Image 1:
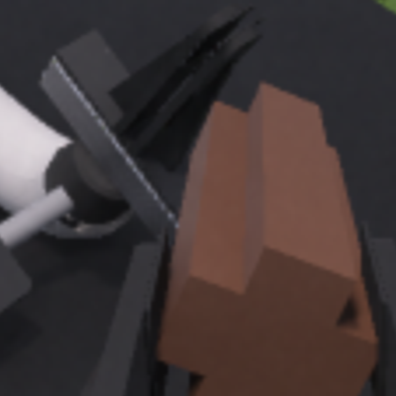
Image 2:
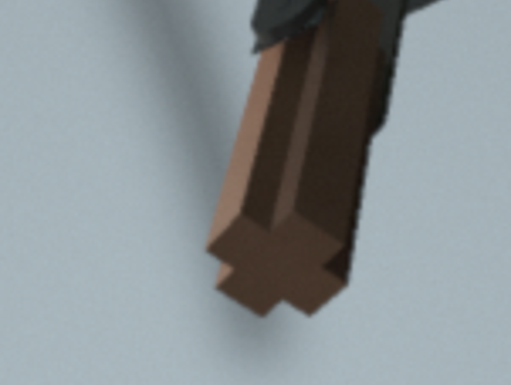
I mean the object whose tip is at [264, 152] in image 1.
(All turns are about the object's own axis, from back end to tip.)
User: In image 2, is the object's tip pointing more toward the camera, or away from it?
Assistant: toward

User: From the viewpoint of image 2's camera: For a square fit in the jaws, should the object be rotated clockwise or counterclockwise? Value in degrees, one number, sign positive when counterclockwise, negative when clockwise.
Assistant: -24.2
